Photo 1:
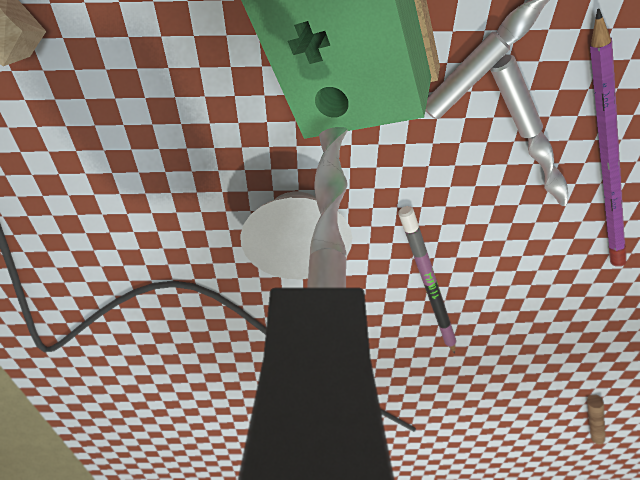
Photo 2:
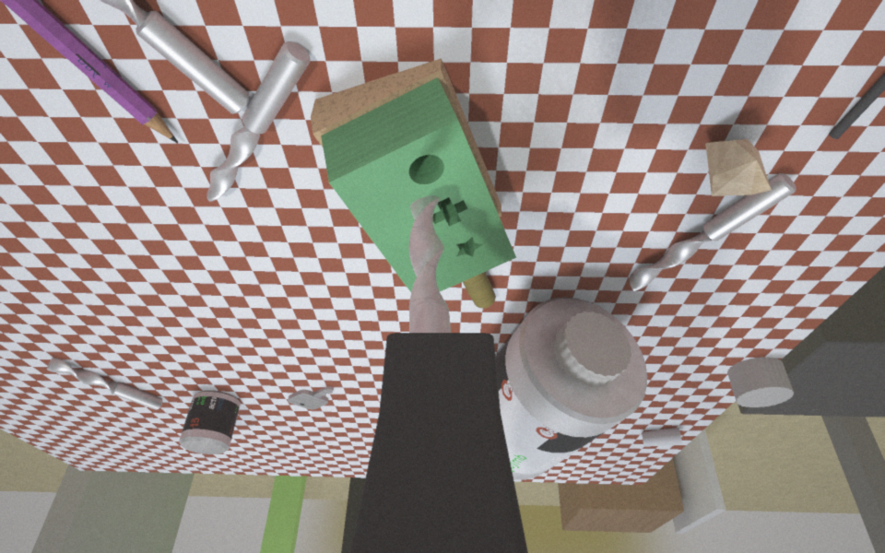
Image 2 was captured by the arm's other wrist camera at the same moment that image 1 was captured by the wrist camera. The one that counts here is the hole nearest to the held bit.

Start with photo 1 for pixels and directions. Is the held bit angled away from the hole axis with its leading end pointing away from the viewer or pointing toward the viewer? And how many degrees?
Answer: 3 degrees toward

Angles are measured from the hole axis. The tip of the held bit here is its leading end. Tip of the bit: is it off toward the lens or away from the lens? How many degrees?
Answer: Toward the lens, 3°
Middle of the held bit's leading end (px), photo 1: (333, 132)
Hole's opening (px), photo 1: (331, 102)
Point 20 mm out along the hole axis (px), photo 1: (315, 140)
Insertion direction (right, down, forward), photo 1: [0.24, -0.73, 0.64]
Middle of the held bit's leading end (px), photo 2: (424, 202)
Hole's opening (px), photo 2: (426, 169)
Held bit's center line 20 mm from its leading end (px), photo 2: (426, 248)
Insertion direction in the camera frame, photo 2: [-0.24, -0.73, 0.64]
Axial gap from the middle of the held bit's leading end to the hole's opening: 14.8 mm
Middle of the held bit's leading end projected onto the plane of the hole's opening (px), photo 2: (413, 171)
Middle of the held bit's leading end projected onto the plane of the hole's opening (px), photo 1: (343, 105)
